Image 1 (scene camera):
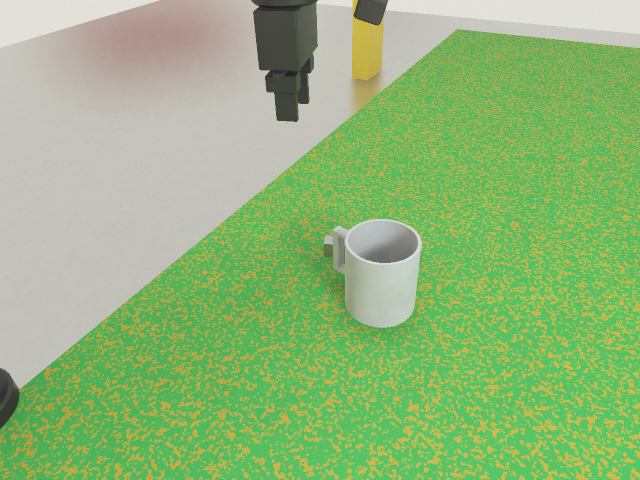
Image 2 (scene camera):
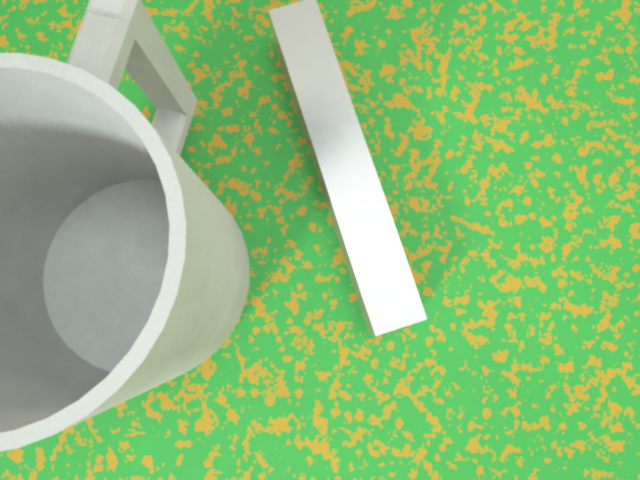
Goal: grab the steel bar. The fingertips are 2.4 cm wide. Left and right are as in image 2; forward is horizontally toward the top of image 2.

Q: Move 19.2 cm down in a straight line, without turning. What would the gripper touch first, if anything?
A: Nothing
